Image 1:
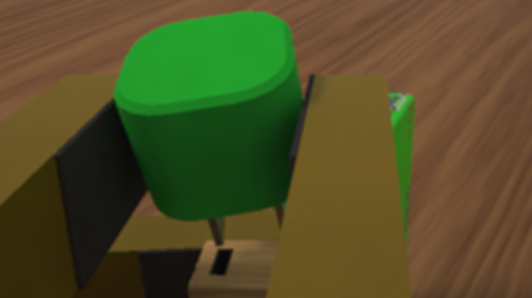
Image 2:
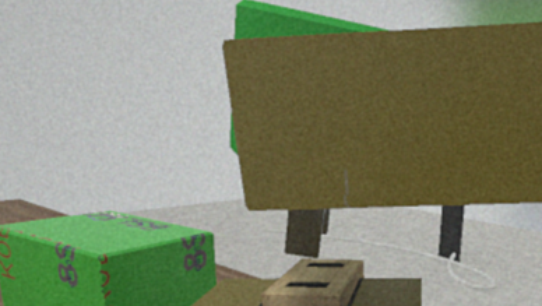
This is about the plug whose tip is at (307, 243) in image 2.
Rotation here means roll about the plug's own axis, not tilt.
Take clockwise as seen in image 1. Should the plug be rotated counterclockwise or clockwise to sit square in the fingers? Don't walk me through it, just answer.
clockwise
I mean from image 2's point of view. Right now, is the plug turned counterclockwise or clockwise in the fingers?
counterclockwise
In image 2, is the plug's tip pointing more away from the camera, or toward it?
away
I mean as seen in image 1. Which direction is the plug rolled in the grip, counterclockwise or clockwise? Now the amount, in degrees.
9° counterclockwise
